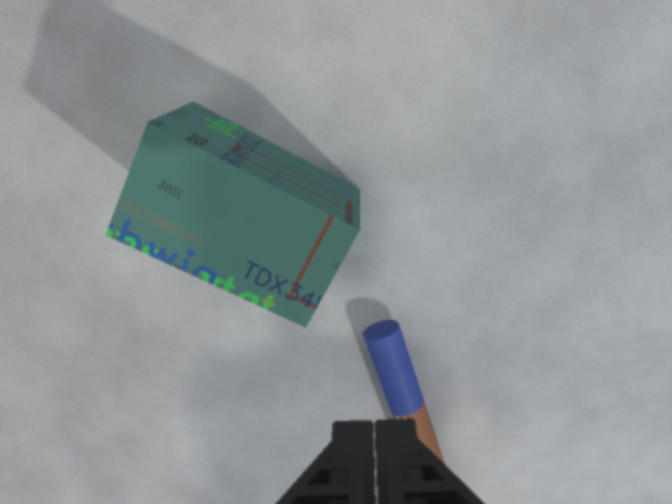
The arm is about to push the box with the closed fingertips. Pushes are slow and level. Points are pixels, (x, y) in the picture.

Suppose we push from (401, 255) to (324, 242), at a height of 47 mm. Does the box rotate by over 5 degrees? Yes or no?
No

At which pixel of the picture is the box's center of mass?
(246, 209)
